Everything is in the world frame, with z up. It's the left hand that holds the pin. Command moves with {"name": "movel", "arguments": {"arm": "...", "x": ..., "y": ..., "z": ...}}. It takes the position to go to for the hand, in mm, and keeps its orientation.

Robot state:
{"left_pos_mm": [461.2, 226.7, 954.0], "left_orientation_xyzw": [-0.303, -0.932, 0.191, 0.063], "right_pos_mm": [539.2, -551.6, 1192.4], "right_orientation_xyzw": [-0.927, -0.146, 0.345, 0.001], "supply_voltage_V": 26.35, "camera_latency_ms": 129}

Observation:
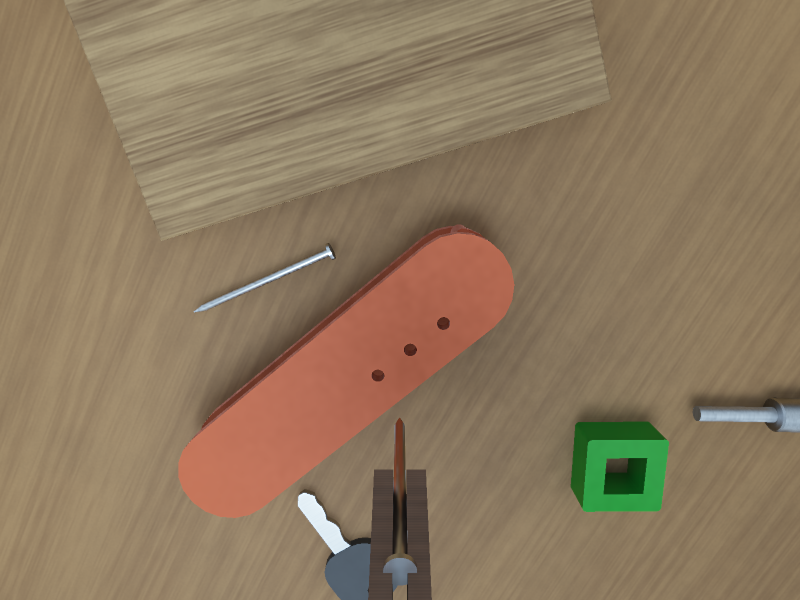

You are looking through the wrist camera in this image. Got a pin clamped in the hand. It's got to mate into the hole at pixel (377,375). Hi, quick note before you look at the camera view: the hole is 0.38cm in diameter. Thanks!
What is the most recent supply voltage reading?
26.35 V
